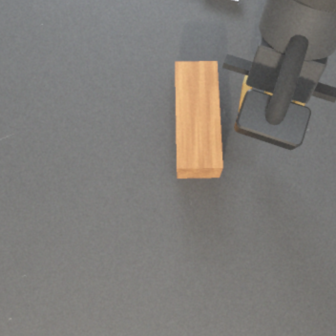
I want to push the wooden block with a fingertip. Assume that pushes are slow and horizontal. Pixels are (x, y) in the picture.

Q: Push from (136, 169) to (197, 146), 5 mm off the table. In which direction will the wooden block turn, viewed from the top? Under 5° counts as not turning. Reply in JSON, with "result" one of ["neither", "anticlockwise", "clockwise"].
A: {"result": "anticlockwise"}
